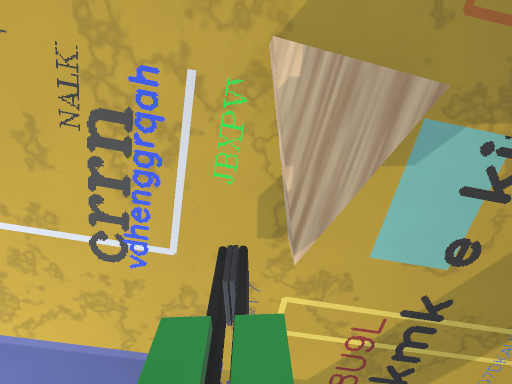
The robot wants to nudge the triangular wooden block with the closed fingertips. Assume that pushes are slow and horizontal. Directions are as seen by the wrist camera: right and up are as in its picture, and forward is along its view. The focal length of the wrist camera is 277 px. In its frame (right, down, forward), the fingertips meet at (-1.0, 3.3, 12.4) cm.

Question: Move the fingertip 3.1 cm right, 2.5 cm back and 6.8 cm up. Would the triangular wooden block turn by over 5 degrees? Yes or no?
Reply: Yes

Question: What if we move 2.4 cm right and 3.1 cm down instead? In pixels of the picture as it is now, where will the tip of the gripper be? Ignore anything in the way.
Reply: (288, 334)

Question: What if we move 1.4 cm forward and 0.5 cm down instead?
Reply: (236, 268)
